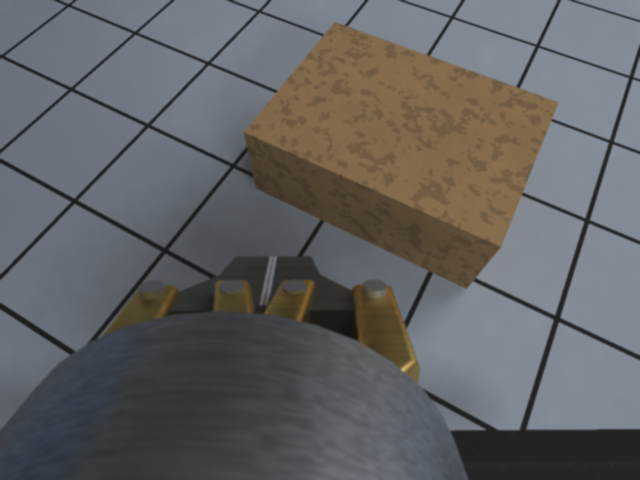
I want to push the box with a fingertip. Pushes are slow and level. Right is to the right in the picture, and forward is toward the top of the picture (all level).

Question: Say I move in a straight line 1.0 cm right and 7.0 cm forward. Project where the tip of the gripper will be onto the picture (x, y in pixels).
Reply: (315, 82)

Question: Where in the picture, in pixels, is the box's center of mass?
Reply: (397, 148)

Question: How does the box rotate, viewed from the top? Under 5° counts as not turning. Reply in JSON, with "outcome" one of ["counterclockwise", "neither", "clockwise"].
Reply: {"outcome": "clockwise"}

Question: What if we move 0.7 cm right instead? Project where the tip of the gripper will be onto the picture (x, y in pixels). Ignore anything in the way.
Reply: (305, 290)

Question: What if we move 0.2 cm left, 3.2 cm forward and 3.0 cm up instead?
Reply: (260, 99)
